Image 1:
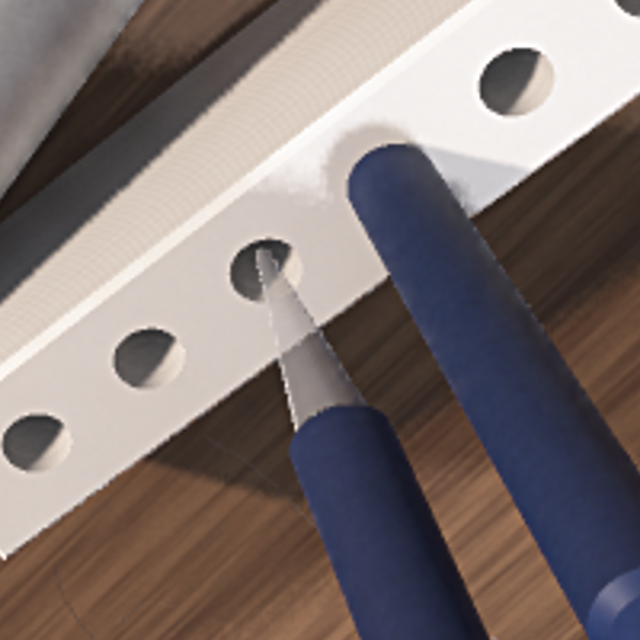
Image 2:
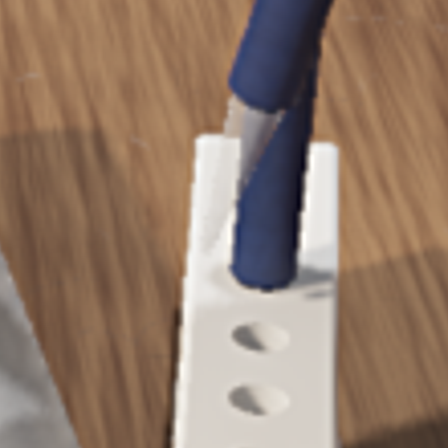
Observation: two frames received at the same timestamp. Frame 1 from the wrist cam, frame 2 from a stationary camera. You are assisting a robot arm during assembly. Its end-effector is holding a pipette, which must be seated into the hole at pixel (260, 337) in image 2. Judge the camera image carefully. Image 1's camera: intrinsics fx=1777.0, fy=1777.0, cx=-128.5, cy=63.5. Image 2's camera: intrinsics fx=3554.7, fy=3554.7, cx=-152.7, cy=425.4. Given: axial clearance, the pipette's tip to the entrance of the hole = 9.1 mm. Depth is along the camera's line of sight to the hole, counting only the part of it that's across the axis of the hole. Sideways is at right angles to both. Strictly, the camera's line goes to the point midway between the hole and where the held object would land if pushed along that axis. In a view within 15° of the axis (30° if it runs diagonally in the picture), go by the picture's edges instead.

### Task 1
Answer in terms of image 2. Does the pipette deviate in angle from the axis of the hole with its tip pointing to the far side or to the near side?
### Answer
Far side
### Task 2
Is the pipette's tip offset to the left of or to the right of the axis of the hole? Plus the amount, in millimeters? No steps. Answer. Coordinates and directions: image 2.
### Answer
Left, 7.1 mm
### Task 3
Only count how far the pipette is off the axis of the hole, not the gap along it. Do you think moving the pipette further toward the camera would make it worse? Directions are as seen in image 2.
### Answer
No
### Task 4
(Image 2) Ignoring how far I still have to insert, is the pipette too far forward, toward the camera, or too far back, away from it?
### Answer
It's too far back.
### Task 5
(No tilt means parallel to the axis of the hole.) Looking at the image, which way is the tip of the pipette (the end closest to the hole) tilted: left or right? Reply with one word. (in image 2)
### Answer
left
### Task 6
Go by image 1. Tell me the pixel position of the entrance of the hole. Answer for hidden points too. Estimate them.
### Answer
(265, 271)
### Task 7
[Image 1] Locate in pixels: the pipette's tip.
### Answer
(262, 252)
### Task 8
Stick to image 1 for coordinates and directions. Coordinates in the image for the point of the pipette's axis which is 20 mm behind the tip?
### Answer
(334, 424)
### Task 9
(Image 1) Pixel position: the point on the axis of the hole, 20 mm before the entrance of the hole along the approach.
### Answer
(317, 393)
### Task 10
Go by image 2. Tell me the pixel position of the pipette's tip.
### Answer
(205, 250)
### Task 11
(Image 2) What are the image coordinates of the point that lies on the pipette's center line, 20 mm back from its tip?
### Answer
(257, 103)
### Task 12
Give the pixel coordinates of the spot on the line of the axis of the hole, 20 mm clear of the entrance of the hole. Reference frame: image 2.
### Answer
(276, 180)
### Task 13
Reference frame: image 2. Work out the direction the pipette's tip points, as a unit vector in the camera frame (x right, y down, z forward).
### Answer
[-0.23, 0.78, 0.59]
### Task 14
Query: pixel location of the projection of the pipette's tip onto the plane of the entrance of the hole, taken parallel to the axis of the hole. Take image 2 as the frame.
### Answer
(198, 320)
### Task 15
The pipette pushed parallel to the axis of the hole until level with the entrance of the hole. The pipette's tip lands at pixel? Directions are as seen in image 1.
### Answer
(241, 203)
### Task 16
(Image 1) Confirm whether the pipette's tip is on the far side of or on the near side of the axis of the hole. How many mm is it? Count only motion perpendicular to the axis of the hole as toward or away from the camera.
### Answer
Near side, 7.5 mm
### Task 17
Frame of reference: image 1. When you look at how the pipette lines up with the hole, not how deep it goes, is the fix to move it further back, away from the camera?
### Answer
Yes
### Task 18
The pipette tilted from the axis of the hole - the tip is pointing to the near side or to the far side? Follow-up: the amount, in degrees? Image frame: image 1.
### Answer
Near side, 13 degrees
